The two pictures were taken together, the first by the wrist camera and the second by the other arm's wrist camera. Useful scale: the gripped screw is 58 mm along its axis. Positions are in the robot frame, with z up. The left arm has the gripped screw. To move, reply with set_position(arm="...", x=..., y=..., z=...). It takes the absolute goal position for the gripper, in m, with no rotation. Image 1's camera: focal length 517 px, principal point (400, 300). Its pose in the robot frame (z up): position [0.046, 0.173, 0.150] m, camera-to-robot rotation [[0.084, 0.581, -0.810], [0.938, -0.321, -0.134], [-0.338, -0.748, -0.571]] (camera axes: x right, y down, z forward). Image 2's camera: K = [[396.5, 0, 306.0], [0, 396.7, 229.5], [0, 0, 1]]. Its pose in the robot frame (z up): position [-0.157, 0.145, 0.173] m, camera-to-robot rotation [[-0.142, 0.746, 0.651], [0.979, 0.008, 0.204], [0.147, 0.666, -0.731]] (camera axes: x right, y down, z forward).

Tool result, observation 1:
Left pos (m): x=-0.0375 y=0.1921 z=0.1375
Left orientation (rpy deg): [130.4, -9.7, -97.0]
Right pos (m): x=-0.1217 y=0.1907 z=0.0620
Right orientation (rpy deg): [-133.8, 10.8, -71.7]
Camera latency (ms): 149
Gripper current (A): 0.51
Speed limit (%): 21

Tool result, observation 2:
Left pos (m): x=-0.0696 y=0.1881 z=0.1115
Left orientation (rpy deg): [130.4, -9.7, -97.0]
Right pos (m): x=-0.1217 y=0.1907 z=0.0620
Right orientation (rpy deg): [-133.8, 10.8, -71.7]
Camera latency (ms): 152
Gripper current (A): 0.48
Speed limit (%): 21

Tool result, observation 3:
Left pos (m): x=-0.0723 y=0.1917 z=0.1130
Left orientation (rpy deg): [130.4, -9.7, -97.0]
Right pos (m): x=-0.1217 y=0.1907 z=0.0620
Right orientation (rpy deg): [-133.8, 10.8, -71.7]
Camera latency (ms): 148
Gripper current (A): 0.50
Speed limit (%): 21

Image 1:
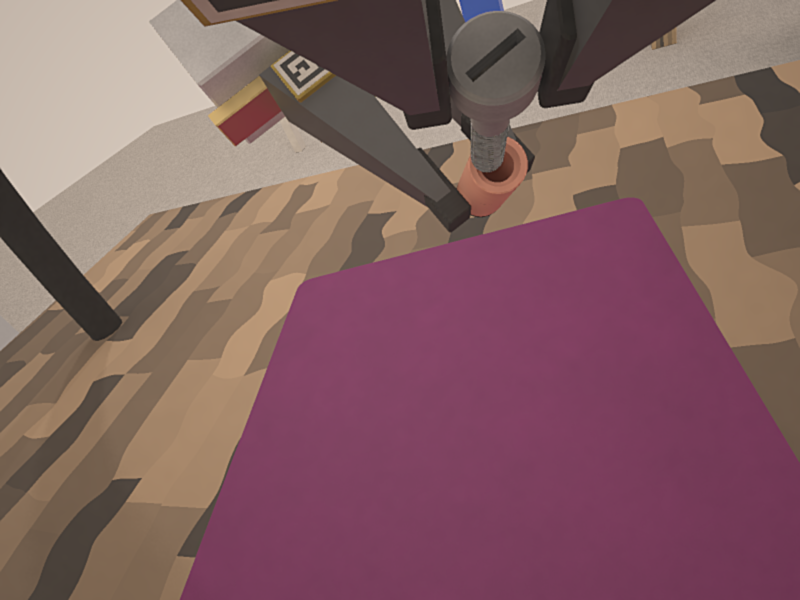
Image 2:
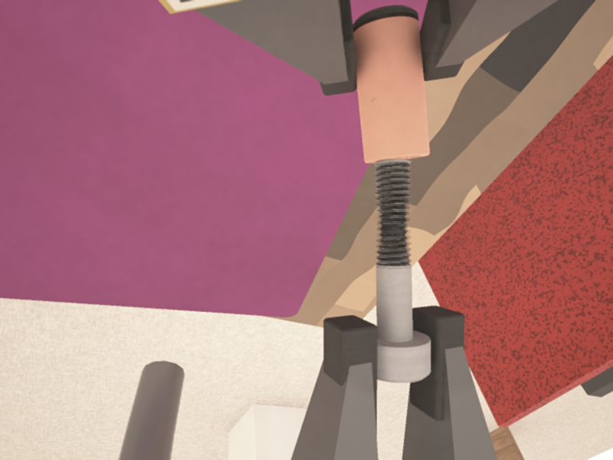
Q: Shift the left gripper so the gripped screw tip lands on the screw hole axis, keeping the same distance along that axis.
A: set_position(arm="left", x=-0.0708, y=0.1943, z=0.1104)
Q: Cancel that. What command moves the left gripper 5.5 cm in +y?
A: set_position(arm="left", x=-0.0723, y=0.2467, z=0.1130)
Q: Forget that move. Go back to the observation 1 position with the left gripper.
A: set_position(arm="left", x=-0.0375, y=0.1921, z=0.1375)
